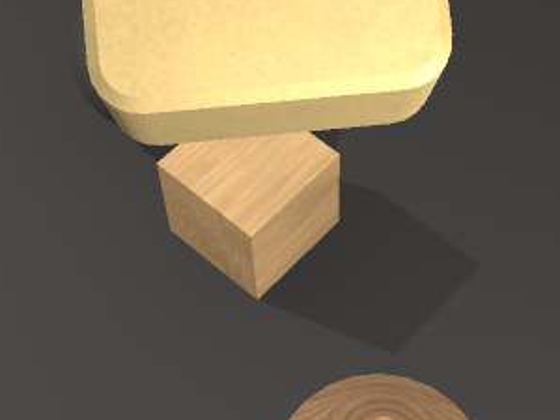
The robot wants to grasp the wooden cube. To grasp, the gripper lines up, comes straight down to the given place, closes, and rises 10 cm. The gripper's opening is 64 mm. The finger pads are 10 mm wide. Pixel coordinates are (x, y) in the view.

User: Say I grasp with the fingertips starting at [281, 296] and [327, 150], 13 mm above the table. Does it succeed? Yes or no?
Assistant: No
